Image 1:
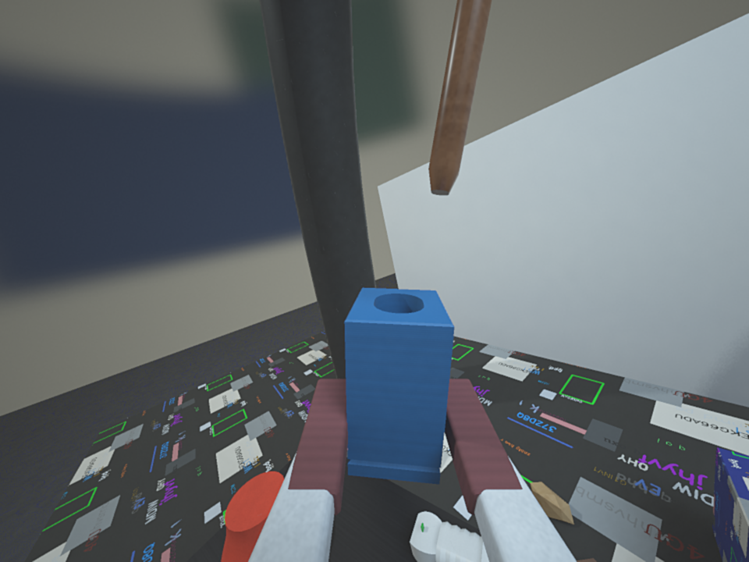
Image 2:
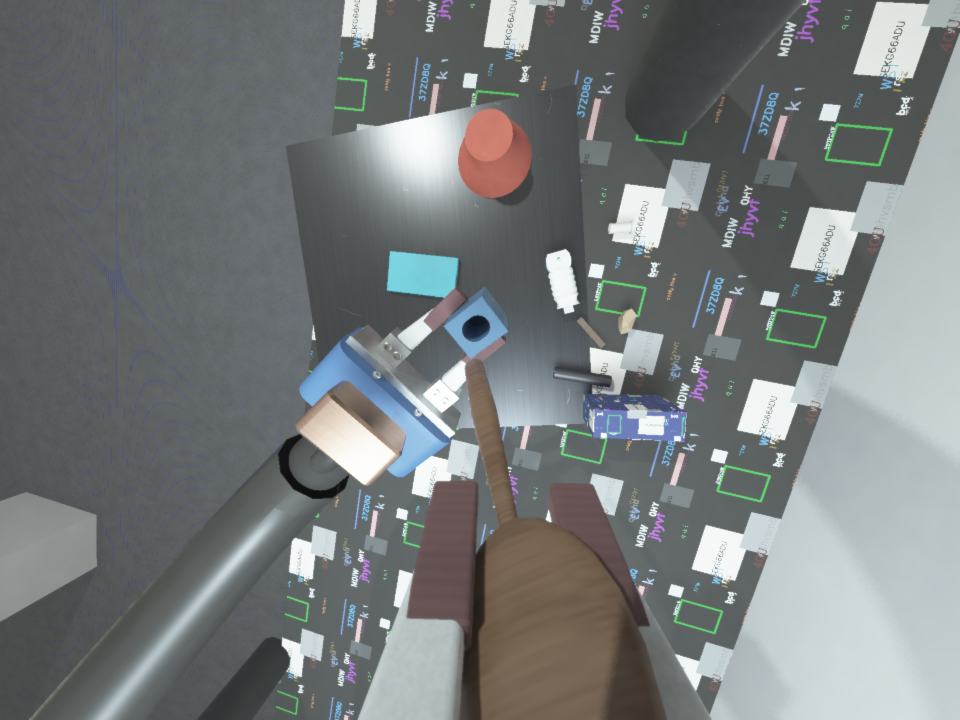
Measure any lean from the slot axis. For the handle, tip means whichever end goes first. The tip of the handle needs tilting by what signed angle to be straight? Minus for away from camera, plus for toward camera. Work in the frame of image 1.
-6°

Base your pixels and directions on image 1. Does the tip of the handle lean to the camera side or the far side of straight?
It leans to the camera side, by 6°.

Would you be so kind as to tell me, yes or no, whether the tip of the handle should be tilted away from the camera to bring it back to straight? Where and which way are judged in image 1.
Yes

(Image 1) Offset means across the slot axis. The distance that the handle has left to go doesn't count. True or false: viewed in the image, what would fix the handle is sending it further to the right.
False

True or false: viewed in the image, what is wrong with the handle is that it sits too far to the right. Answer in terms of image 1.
True

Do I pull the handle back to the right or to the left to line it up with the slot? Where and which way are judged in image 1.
left

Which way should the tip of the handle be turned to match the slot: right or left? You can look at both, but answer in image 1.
Right

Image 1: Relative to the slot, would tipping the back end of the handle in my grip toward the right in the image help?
No

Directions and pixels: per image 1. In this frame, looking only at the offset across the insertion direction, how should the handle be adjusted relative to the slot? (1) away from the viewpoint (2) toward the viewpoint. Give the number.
1

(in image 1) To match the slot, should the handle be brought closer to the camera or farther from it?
Farther

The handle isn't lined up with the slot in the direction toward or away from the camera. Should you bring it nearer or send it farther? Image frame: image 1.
Farther
